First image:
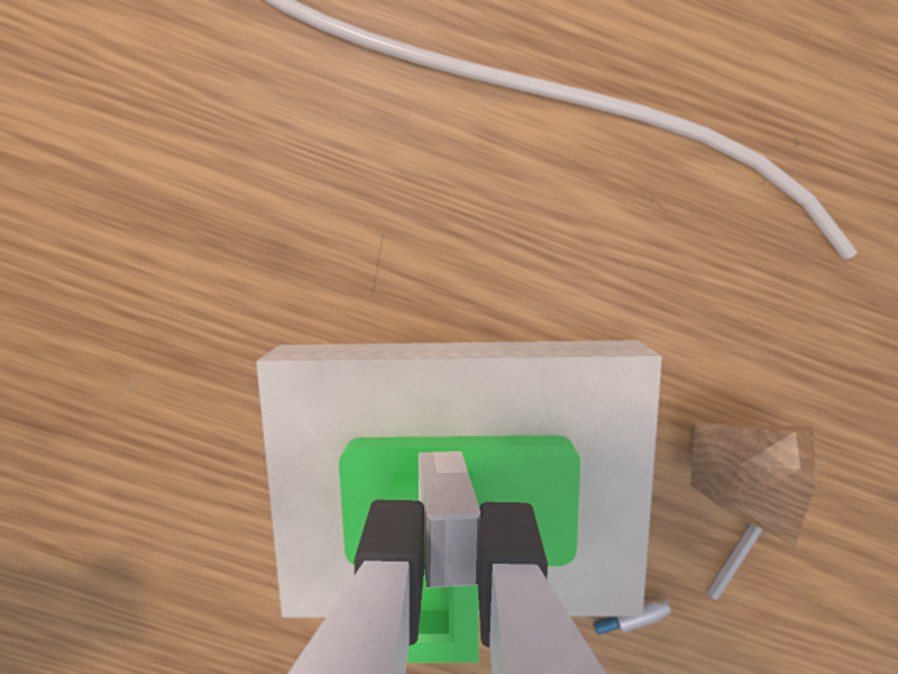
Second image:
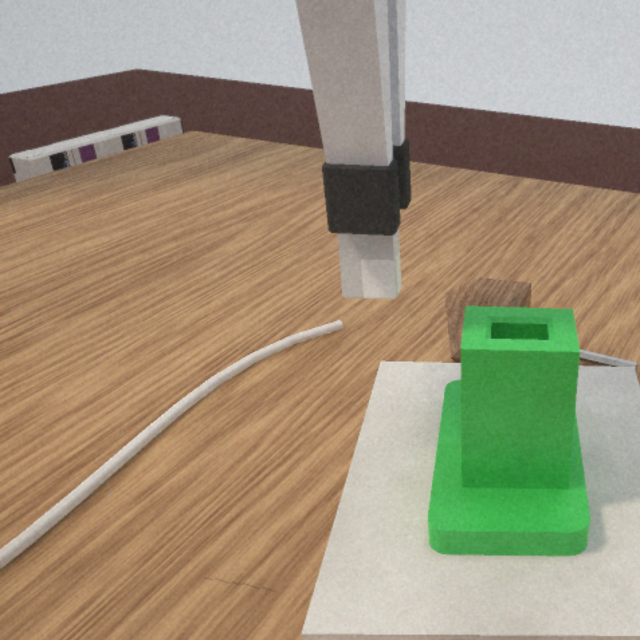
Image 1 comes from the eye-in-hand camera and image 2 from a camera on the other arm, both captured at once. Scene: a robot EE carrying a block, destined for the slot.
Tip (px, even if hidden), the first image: (439, 480)
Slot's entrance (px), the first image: (427, 611)
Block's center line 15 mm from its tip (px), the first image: (446, 514)
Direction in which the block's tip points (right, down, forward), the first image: [-0.11, -0.20, 0.97]
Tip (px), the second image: (372, 294)
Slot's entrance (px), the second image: (520, 327)
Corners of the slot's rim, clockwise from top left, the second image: (491, 318), (547, 319), (549, 337), (490, 336)
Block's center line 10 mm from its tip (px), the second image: (370, 259)
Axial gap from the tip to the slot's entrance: 7.1 mm
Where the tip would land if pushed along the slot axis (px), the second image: (374, 317)
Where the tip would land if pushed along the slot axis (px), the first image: (440, 466)
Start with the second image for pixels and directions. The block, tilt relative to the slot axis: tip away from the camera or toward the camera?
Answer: Toward
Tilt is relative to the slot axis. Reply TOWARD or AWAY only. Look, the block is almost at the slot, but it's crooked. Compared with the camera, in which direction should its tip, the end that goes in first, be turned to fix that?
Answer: AWAY
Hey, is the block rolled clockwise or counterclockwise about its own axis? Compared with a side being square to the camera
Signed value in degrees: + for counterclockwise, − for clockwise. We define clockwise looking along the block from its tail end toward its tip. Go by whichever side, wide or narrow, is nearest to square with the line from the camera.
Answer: -12
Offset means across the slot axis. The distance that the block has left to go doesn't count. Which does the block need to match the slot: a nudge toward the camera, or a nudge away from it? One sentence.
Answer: It needs a nudge toward the camera.
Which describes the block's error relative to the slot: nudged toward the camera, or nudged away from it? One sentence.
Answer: It's nudged away from the camera.
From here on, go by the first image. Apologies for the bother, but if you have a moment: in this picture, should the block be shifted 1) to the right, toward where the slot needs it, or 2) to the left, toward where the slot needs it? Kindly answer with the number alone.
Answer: 2
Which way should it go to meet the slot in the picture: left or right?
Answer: Left
